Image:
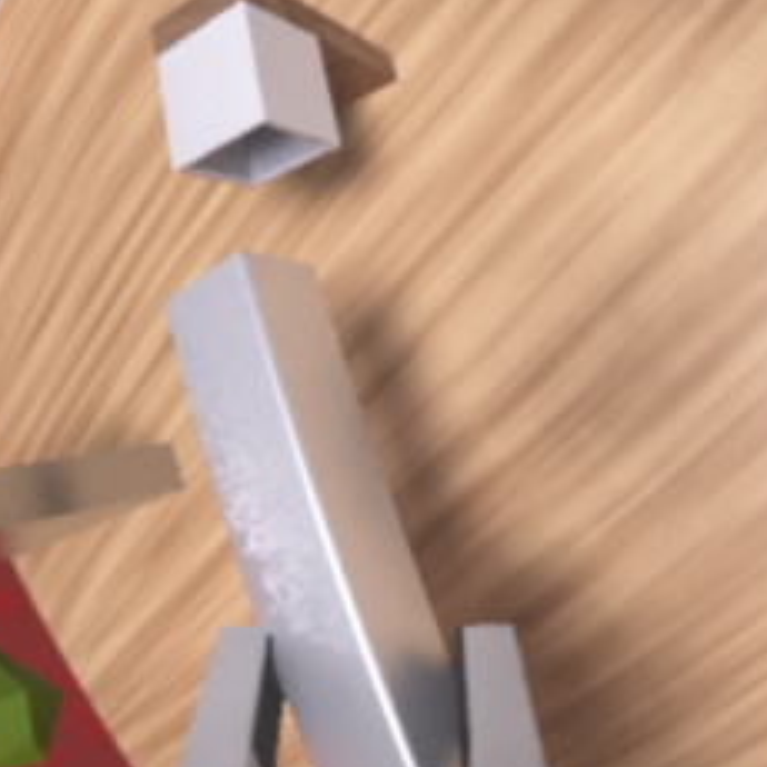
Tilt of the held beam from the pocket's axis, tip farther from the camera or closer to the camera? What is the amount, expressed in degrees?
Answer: Farther, 8°
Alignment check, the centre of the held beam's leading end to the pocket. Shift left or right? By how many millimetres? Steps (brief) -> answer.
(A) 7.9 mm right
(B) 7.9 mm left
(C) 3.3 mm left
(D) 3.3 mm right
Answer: Tip at (239,284), pocket at (258,157)
Gap along the axis ≈ 29.2 mm
Pushed straight in, it lands at (212,133)
Its miss has a component of 40.6 px left
Scale that way ≈ 5.15 px/mm
Offset = 40.6 / 5.15 = 7.9 mm
=> A
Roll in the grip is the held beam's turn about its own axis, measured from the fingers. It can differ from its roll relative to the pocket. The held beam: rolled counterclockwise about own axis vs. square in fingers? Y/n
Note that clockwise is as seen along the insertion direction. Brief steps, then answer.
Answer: Across its tip, its midline runs from (202,308) to (281,257)
Square in the fingers, that would run from (186,303) to (294,265)
So it's rolled about 31° counterclockwise
=> Yes
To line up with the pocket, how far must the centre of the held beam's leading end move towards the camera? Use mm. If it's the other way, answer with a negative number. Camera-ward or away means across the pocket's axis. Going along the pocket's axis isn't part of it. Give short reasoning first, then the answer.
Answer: Tip at (239,284), pocket at (258,157)
Gap along the axis ≈ 29.2 mm
Pushed straight in, it lands at (212,133)
Its miss has a component of 33.2 px closer to the camera
Scale that way ≈ 2.1 px/mm
Offset = 33.2 / 2.1 = 15.8 mm
=> -15.8
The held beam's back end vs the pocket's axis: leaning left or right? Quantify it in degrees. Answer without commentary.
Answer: Right, 4°
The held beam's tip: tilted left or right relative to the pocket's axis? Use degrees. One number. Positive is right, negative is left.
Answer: -4
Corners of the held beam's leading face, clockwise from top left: (160,304), (240,249), (317,265), (239,313)
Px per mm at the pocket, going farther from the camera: 1.9
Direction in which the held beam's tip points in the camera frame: [-0.33, -0.91, 0.23]
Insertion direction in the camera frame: [-0.24, -0.96, 0.12]
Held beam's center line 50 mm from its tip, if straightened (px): (306,570)
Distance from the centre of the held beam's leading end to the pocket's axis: 17.7 mm
